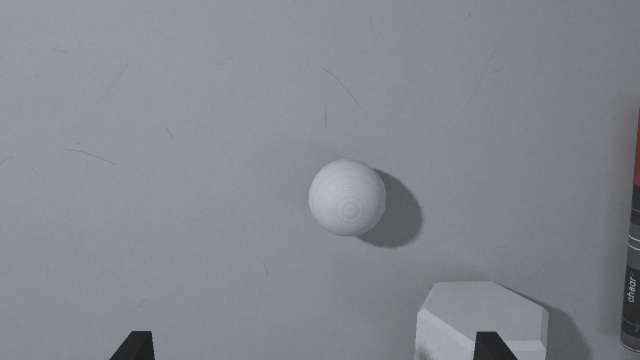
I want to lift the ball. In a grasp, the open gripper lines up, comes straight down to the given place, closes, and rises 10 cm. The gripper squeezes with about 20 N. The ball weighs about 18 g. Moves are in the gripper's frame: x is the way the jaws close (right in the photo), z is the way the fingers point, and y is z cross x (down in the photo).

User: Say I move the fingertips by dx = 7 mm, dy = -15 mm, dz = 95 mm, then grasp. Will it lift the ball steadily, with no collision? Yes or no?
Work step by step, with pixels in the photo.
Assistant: Open fingertips: [244, 184] and [415, 184]
Their height above the table: 35 mm
Way in: clear.
The fingers overlap it by 3 mm from their tips.
They meet a corner or a slope.
That's too steep for friction to hold.
Answer: No

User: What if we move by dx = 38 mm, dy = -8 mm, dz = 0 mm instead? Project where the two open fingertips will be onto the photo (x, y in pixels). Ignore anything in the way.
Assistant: [309, 325] and [633, 325]

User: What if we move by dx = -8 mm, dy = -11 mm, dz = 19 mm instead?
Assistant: [148, 275] and [426, 276]

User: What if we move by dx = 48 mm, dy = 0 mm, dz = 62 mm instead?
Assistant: [339, 246] and [539, 246]
